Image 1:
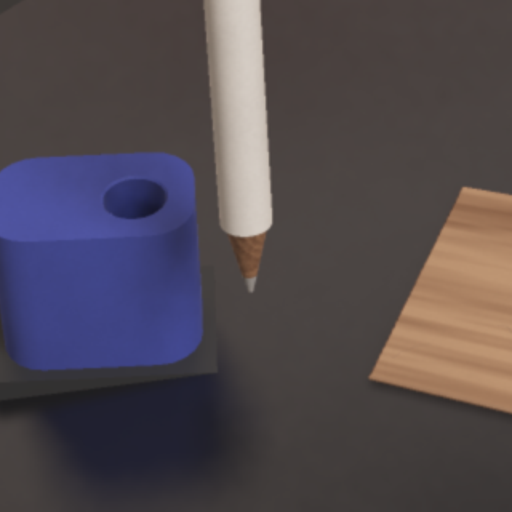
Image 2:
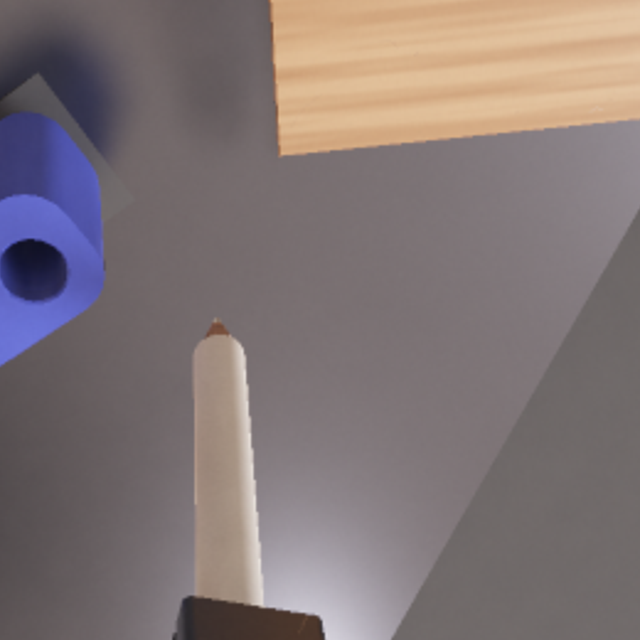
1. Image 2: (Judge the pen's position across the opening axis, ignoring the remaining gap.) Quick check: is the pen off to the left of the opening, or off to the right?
It's off to the right.
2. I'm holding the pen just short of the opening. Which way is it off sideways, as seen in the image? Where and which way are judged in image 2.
Right.
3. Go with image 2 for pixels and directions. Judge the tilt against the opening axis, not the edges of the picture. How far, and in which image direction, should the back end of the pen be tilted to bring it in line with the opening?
4° to the right
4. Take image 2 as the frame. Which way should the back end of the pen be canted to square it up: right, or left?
It should be canted right.
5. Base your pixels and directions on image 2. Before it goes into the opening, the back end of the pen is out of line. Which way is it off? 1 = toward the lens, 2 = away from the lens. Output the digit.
1
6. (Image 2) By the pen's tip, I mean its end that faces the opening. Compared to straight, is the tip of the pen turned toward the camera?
No
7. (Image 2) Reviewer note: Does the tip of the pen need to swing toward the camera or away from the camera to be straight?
The tip needs to swing 5° toward the camera.
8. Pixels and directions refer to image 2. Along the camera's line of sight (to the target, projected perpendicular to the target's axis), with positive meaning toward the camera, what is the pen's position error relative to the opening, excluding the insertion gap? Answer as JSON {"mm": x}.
{"mm": -12.6}
